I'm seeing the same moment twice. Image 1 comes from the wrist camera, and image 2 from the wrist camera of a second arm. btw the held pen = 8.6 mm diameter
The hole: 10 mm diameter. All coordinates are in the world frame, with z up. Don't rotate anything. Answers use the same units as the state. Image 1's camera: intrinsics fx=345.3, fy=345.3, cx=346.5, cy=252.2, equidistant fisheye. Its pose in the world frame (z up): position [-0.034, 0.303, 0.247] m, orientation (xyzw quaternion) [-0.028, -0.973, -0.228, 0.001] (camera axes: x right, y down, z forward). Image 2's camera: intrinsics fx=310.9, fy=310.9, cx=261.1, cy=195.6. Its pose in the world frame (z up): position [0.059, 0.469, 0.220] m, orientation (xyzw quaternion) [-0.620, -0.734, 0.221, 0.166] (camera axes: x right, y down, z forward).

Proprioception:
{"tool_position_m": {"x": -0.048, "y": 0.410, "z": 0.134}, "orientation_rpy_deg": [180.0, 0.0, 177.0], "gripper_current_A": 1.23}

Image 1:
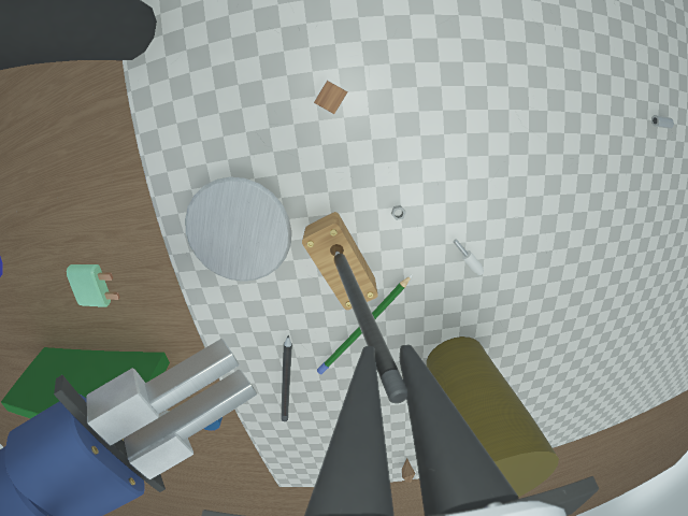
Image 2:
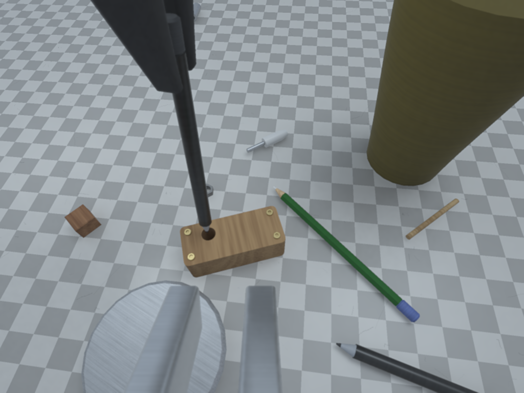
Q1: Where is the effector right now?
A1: {"x": -0.048, "y": 0.410, "z": 0.134}
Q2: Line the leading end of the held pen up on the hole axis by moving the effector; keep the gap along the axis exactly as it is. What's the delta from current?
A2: {"x": 0.000, "y": 0.000, "z": 0.000}
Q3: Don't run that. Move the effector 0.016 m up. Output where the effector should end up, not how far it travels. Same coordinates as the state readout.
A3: {"x": -0.048, "y": 0.410, "z": 0.150}
